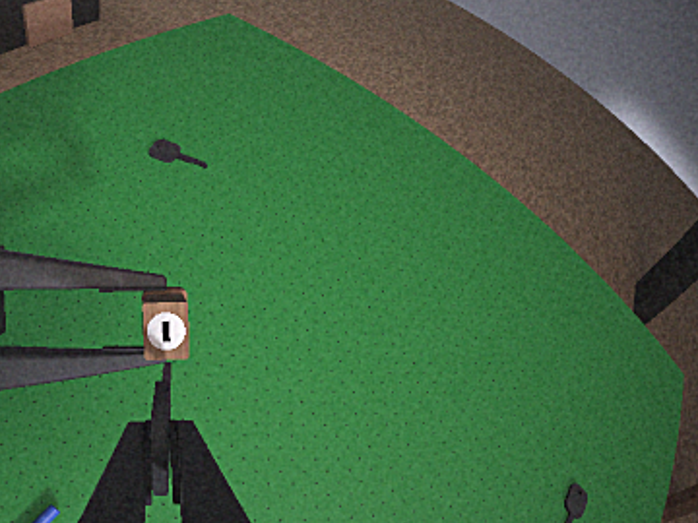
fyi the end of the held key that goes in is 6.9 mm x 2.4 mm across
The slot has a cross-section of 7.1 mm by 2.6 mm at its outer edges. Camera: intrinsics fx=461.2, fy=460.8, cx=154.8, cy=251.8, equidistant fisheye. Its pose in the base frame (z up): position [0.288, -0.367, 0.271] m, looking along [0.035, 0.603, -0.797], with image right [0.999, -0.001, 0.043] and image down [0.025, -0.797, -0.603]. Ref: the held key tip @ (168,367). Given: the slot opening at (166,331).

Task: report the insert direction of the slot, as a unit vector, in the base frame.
[0.05, 0.61, -0.79]

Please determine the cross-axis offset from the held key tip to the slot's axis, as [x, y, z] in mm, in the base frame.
[-0.9, 9.0, 6.9]

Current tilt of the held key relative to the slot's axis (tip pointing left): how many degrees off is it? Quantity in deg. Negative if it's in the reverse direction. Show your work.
Tip at (168,367)
50 mm back along its center line: (160,456)
If it were straight, that would be at (171,423)
The difference has a component of 11.4 px left
At about 4.38 px/mm, that's 11.4 / 4.38 = 2.6 mm
Its back end leans asin(2.6 / 50) = 3° that way, so its tip points right
=> -3

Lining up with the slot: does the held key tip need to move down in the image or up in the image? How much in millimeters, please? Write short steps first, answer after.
Tip at (168,367), slot at (166,331)
Gap along the axis ≈ 5.5 mm
Pushed straight in, it lands at (167,363)
Its miss has a component of 32.5 px down in the image
Scale that way ≈ 2.86 px/mm
Offset = 32.5 / 2.86 = 11.4 mm
=> up, 11.4 mm

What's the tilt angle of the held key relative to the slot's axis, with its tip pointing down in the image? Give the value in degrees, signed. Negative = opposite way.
-10

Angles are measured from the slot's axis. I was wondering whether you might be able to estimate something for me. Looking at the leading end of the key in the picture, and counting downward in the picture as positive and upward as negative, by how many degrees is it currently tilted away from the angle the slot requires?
-10°

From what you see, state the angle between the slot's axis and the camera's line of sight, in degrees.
10 deg

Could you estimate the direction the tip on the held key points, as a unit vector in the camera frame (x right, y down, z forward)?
[0.06, -0.18, 0.98]

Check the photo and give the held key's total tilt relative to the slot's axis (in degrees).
10 deg
